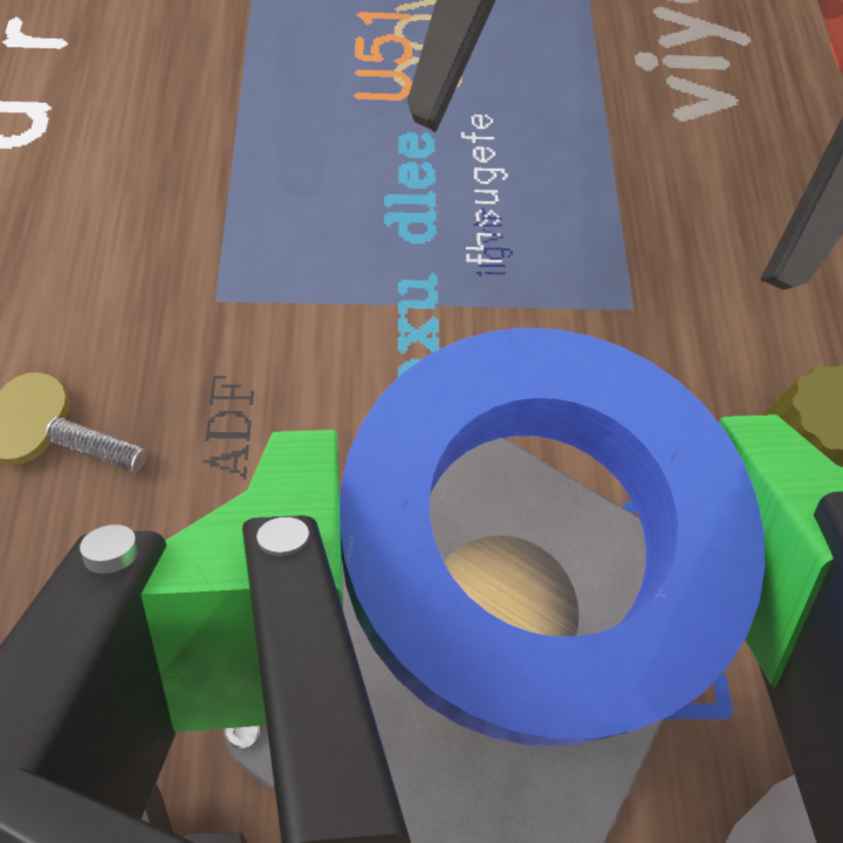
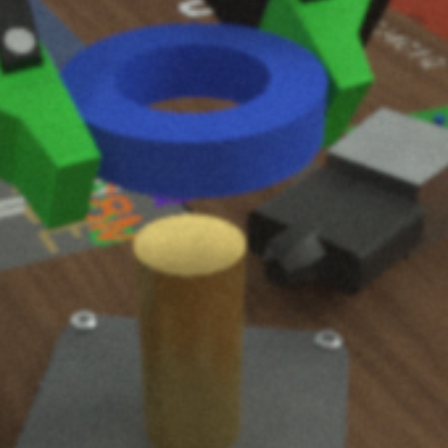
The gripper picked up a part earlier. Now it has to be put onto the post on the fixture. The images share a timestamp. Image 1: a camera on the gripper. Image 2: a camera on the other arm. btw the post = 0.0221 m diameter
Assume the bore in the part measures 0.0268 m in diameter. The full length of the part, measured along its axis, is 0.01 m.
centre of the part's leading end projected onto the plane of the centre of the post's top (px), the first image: (504, 586)
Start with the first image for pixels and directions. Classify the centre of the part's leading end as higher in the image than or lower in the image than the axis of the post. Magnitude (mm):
3.2 mm higher
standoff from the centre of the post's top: 24.9 mm
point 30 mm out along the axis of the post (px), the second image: (187, 97)
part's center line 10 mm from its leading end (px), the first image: (553, 509)
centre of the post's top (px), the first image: (503, 608)
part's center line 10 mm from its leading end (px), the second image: (192, 77)
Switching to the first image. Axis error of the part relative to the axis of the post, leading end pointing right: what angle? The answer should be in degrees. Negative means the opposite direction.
-1.6
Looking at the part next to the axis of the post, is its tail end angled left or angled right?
right
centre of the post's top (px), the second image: (189, 243)
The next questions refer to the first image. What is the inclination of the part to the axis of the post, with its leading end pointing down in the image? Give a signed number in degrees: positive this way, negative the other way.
1.3
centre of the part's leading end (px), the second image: (194, 131)
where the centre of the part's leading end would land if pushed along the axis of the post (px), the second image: (195, 252)
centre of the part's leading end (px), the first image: (534, 538)
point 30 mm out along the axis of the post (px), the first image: (542, 553)
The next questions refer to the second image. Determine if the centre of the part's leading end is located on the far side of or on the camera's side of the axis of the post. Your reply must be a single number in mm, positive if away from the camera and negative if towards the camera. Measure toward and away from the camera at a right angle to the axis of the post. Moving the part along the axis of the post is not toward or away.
-3.0
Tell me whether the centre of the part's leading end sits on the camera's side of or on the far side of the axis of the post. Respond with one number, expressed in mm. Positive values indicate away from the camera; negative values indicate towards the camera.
-3.0
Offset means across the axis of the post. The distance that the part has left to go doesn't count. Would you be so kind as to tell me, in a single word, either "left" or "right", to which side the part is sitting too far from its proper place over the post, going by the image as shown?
right
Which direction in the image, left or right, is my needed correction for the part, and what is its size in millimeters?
Left, 1.1 mm
